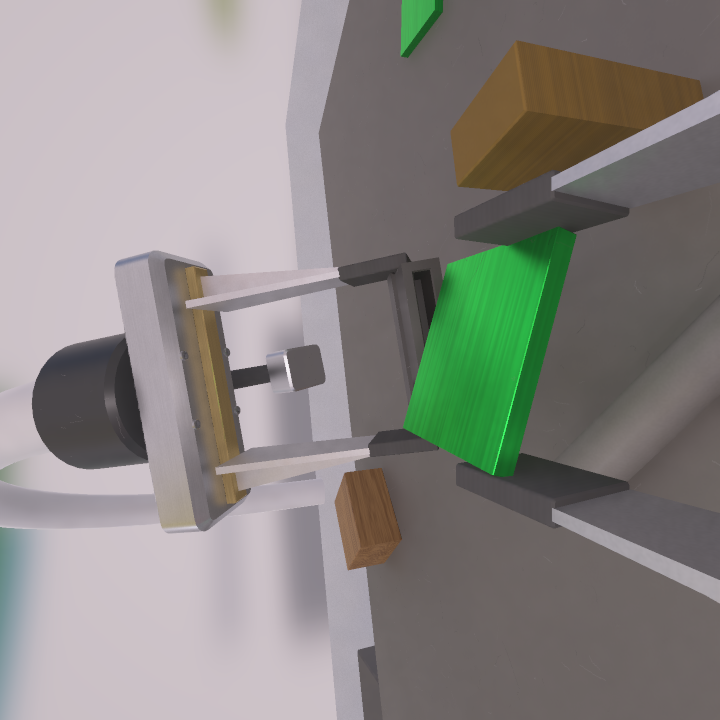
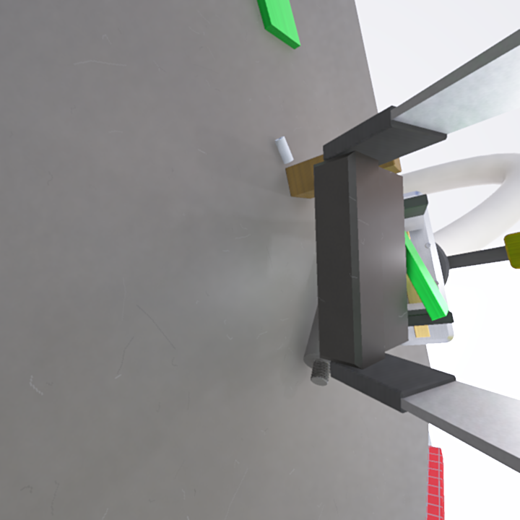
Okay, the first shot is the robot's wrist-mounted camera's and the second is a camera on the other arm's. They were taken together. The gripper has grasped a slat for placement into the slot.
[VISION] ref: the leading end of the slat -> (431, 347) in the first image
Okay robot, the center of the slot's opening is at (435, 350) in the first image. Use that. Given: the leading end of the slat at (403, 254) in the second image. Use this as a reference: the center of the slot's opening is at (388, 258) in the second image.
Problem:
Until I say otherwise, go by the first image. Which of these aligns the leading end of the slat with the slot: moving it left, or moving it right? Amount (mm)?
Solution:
Right, 3.2 mm
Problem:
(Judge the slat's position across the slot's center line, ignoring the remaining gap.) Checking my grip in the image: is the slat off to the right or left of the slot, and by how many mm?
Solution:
Left, 3.2 mm
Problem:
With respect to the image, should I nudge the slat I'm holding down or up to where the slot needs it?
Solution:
down
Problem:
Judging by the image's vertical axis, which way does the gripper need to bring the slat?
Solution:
Down
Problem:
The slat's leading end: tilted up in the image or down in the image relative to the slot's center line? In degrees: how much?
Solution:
Up, 2 degrees
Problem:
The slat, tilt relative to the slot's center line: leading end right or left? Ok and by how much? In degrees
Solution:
Left, 16 degrees
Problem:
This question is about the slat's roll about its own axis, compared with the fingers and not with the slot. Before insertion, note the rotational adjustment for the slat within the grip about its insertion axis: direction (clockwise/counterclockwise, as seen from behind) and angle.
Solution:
Counterclockwise, 16°
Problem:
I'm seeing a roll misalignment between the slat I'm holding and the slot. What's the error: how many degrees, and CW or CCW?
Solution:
26° CW
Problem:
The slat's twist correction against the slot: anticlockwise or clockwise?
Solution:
The twist correction is anticlockwise.
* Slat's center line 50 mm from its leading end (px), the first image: (522, 352)
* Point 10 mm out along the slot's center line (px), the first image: (440, 350)
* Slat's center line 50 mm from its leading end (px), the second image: (416, 261)
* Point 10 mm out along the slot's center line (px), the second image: (398, 258)
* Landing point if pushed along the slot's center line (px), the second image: (394, 254)
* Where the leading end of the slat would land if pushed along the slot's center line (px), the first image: (427, 347)
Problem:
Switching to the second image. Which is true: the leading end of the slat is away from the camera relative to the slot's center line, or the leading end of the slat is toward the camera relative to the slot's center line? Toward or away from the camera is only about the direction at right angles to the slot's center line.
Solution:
Toward
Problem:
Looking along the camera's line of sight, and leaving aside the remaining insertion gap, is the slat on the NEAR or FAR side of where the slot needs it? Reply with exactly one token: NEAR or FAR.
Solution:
NEAR
